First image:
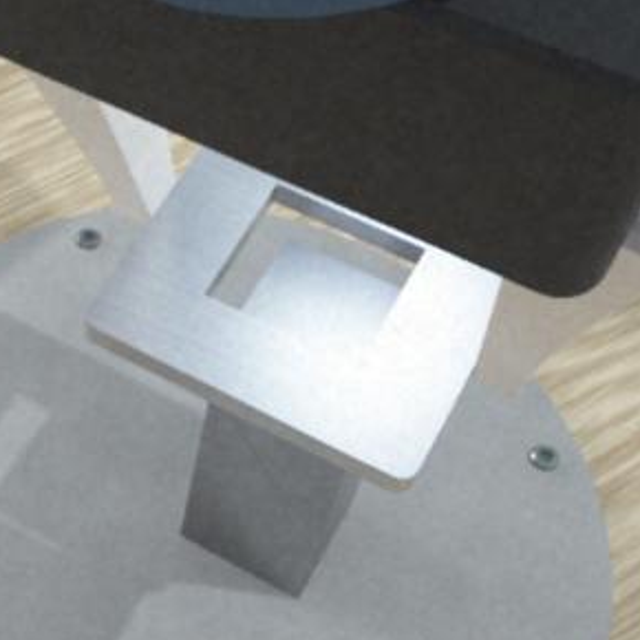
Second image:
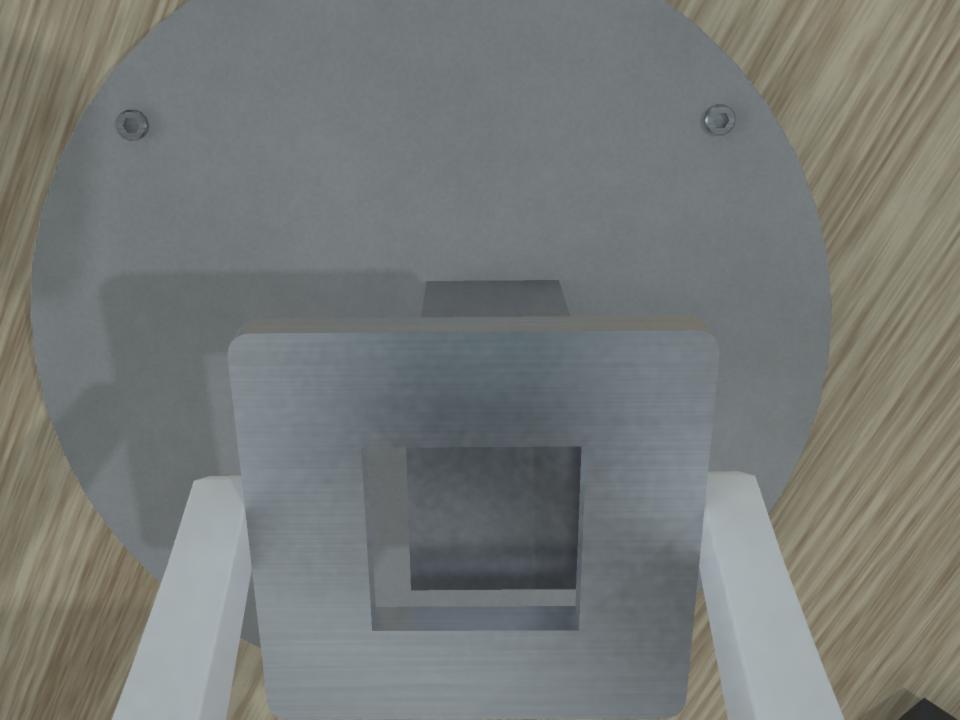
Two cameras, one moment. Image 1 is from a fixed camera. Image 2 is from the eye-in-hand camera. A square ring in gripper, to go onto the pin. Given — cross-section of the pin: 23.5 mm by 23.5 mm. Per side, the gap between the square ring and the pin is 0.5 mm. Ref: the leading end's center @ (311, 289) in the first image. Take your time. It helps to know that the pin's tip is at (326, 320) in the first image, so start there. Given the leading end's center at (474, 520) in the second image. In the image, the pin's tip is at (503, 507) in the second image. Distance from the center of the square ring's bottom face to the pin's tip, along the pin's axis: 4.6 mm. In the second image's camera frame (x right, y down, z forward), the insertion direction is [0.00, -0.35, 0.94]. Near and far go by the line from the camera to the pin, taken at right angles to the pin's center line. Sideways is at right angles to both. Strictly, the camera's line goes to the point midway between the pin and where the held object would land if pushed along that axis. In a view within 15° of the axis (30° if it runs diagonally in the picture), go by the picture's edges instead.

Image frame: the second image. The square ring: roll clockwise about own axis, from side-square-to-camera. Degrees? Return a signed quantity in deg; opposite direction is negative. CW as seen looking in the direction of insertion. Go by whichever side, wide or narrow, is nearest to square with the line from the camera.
-1
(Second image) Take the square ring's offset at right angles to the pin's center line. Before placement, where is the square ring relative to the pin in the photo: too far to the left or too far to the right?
It's too far to the left.
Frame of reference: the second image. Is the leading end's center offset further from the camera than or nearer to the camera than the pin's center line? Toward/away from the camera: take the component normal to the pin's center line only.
Nearer
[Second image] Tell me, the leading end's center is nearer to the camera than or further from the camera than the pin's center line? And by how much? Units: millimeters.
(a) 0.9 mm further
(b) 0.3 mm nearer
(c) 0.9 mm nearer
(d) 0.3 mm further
c
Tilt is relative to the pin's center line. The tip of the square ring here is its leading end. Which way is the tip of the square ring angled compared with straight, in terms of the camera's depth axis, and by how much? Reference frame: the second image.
Toward the camera, 3°
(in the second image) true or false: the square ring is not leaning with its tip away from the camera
true
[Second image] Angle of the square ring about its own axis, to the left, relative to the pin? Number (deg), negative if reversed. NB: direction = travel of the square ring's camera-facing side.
0
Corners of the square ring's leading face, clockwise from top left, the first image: (235, 114), (540, 242), (404, 500), (78, 337)
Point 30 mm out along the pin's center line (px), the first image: (364, 192)
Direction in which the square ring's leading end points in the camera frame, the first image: [0.06, 0.60, 0.80]
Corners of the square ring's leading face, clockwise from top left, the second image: (234, 317), (711, 314), (677, 692), (276, 693)
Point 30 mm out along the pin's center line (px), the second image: (514, 660)
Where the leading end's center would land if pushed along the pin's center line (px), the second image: (474, 502)
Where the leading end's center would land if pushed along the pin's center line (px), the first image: (306, 307)
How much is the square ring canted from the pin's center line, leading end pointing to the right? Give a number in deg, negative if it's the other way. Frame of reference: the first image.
1
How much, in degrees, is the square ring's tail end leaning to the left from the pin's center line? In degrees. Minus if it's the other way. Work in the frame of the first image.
1
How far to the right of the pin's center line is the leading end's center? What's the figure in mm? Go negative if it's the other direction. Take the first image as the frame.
-3.4
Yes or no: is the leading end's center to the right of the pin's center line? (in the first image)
No
